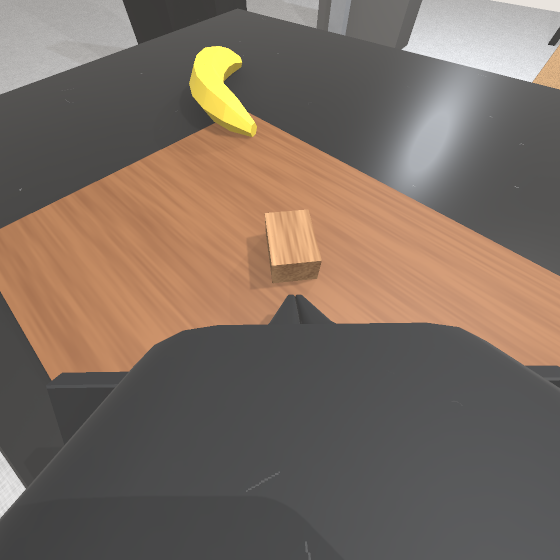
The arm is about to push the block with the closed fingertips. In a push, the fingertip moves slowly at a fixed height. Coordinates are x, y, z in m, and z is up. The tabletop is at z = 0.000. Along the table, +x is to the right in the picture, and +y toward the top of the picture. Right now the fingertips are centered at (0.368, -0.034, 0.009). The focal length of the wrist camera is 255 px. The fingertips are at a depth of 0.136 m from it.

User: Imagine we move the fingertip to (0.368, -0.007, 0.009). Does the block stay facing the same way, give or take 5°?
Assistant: Yes

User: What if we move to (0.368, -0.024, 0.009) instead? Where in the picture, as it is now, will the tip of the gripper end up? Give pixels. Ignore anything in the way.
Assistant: (294, 293)

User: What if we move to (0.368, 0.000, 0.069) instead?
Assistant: (300, 171)

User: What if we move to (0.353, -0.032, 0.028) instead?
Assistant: (264, 289)

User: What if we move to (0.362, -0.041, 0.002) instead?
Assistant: (282, 327)
